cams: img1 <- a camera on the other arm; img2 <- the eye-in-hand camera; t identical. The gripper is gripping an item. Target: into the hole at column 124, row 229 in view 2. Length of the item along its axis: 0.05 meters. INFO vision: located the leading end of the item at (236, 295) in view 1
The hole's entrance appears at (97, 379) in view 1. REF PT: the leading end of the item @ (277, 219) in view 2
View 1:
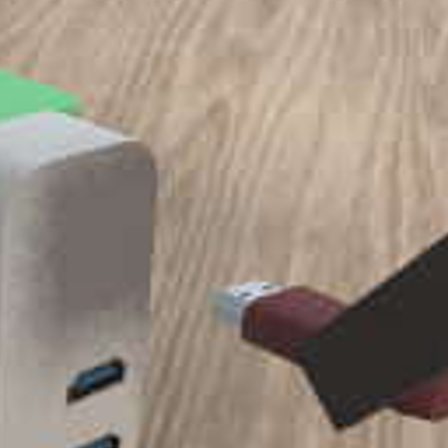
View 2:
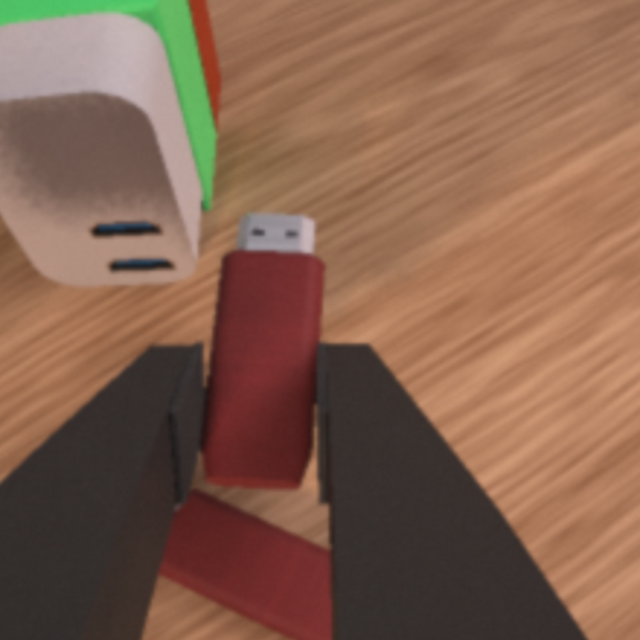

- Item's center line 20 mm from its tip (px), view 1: (320, 333)
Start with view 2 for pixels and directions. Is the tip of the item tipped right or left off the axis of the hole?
Right
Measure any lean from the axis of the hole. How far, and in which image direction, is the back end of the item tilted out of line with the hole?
3.6° to the left
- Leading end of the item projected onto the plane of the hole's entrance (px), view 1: (217, 287)
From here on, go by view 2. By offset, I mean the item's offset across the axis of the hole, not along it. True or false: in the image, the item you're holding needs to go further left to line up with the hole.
True
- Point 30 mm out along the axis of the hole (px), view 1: (231, 441)
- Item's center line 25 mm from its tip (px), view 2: (265, 341)
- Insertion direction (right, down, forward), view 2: [0.00, -0.93, 0.37]
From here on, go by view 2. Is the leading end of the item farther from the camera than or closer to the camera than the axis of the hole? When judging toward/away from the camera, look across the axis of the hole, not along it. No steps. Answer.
Closer
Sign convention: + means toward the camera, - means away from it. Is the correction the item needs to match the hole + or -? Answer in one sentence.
The correction is -.
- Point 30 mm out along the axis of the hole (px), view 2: (109, 365)
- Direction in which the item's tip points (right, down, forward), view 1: [-0.73, -0.36, 0.58]
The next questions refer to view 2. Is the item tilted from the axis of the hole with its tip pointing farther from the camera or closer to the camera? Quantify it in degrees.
0.8° closer
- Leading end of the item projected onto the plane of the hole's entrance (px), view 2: (278, 199)
